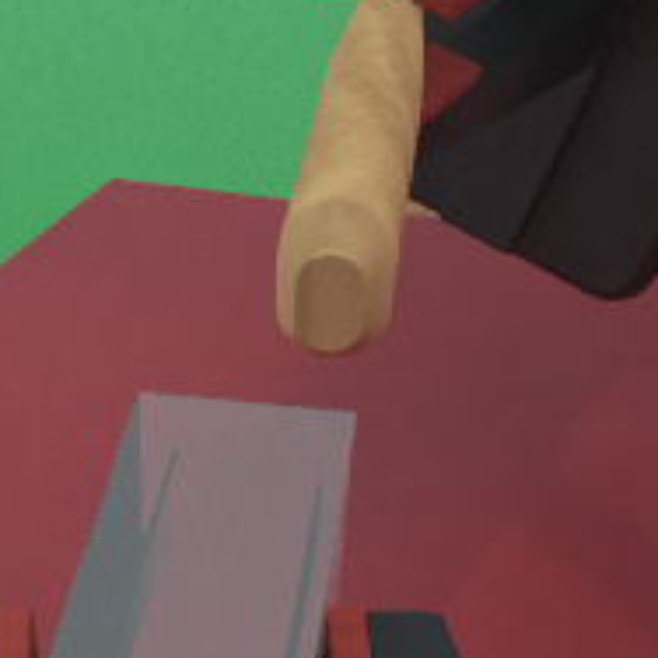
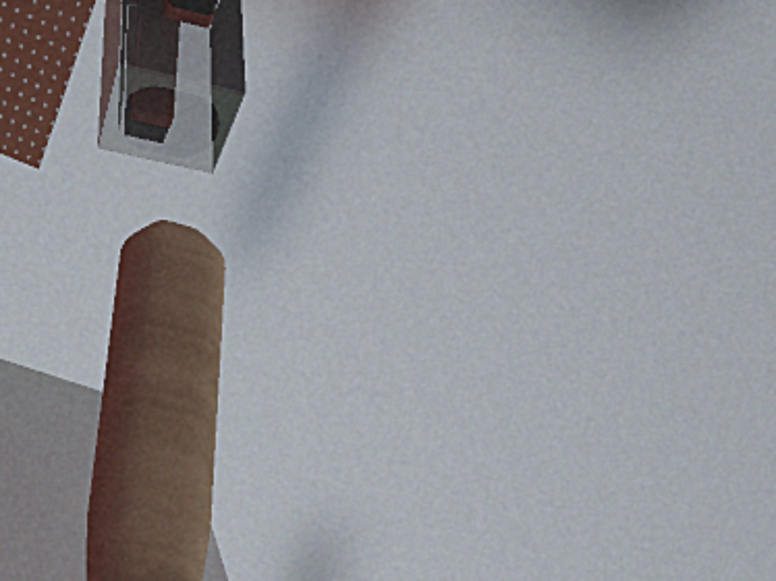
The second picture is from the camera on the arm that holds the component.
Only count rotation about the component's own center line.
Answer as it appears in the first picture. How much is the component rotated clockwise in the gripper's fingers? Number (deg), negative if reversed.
-17

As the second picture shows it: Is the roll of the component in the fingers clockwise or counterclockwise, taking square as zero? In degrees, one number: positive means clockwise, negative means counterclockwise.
+17

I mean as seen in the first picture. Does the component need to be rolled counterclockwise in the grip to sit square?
no
